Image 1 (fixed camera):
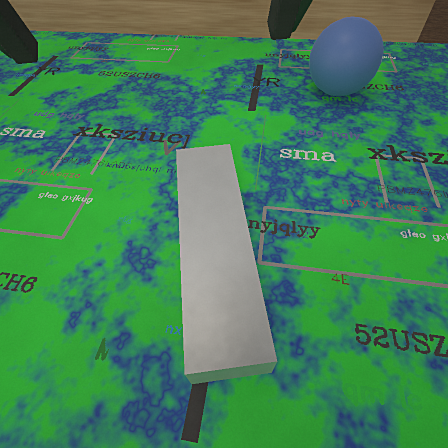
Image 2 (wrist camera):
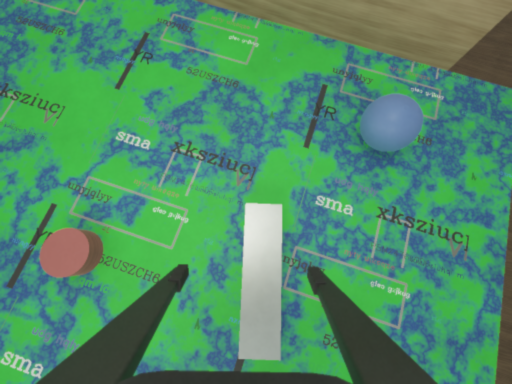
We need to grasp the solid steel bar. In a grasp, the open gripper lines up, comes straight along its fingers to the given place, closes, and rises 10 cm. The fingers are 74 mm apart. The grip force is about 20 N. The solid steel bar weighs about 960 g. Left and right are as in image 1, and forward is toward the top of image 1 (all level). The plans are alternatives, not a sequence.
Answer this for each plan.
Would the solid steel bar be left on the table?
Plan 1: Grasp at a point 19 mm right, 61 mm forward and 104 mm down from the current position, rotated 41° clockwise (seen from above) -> Yes.
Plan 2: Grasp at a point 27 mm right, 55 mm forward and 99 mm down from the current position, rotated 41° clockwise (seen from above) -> Yes.
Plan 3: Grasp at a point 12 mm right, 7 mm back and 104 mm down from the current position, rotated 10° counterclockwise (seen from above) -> No.
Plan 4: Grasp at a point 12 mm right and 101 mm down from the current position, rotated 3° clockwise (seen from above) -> No.
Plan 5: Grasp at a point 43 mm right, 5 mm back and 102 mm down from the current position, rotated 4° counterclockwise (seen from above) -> Yes.
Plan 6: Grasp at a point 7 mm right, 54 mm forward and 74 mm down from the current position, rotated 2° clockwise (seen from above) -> Yes.
